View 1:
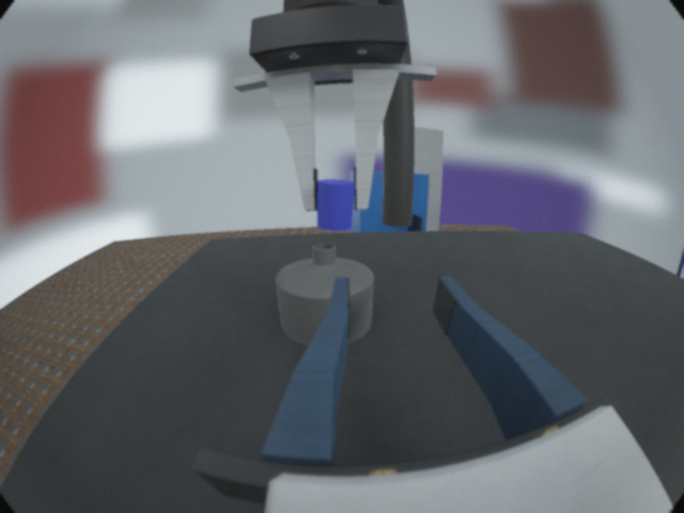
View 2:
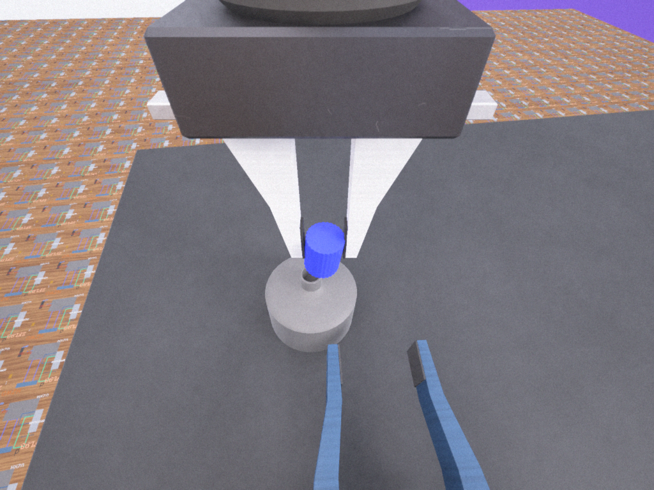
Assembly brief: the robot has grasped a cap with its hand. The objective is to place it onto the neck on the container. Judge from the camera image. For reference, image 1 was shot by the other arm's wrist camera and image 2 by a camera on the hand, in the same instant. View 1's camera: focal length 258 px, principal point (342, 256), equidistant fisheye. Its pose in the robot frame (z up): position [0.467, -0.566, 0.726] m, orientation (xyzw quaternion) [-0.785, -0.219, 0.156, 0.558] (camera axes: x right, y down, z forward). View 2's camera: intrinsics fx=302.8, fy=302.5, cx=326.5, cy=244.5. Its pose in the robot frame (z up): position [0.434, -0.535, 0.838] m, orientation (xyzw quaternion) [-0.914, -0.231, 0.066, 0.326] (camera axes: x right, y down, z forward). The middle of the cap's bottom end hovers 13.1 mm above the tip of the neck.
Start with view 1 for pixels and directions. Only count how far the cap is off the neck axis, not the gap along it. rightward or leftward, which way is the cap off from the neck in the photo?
rightward
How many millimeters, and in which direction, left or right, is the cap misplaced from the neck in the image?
6.1 mm, right
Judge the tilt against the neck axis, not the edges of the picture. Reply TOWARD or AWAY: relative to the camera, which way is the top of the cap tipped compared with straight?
TOWARD
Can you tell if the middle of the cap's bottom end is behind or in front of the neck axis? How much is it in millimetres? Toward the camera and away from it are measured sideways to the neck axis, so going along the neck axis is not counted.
1.4 mm in front
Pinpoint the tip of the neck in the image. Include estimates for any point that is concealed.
(324, 246)
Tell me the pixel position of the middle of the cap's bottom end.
(334, 225)
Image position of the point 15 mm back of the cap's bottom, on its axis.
(335, 200)
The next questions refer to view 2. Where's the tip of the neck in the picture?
(311, 274)
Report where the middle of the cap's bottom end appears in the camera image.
(321, 262)
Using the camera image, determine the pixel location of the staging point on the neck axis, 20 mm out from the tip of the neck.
(310, 254)
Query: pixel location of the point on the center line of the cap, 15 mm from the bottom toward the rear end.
(323, 248)
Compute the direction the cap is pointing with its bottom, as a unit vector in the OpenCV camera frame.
[-0.09, 0.55, 0.83]
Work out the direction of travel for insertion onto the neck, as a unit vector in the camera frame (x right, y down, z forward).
[-0.03, 0.63, 0.78]
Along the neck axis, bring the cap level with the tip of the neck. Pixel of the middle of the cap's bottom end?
(321, 275)
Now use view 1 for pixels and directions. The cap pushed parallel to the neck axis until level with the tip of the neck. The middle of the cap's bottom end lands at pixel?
(334, 247)
